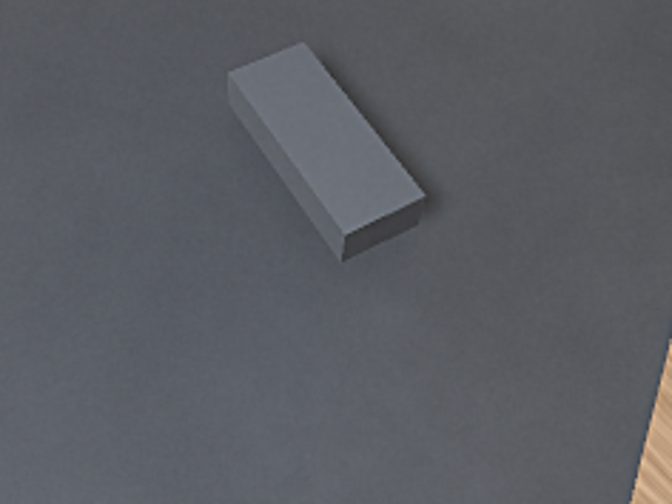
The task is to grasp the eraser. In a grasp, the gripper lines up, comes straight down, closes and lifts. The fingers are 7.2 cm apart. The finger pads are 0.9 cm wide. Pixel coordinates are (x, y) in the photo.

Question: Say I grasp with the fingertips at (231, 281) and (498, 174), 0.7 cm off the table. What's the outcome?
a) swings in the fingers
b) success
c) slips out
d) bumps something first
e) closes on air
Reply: b
